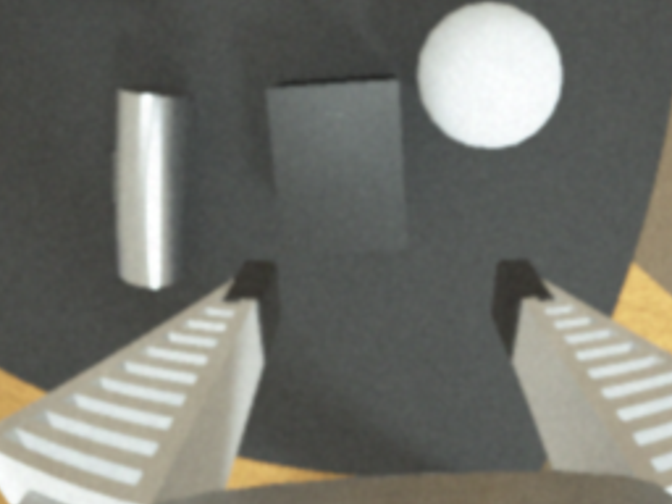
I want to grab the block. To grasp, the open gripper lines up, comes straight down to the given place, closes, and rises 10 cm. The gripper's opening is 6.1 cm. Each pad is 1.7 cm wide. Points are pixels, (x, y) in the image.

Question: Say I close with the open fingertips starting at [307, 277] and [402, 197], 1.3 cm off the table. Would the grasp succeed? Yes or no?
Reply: No
